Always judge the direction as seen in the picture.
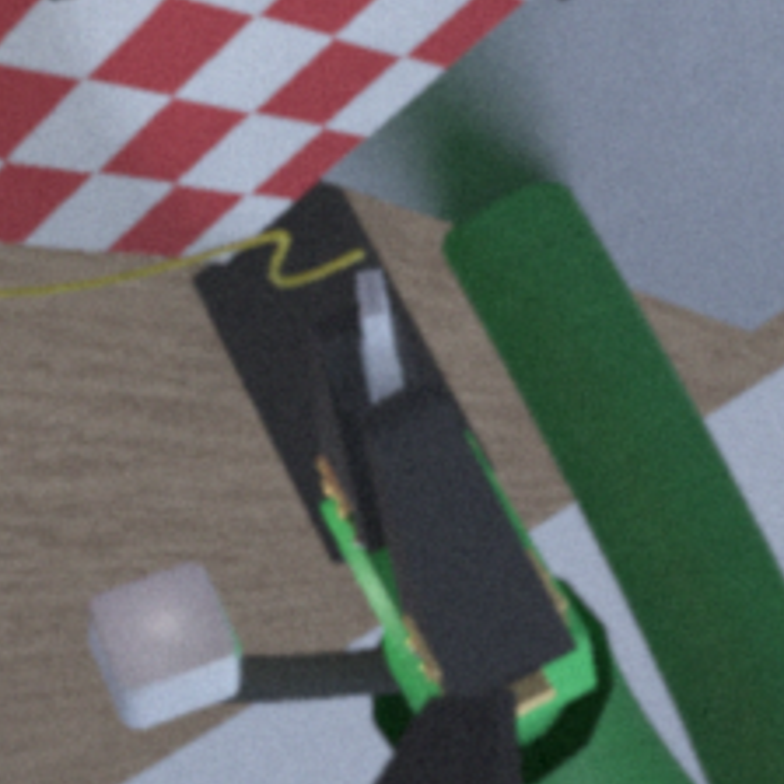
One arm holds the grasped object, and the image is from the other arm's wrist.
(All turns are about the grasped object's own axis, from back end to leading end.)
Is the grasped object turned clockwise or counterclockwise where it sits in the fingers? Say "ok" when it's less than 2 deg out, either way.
clockwise
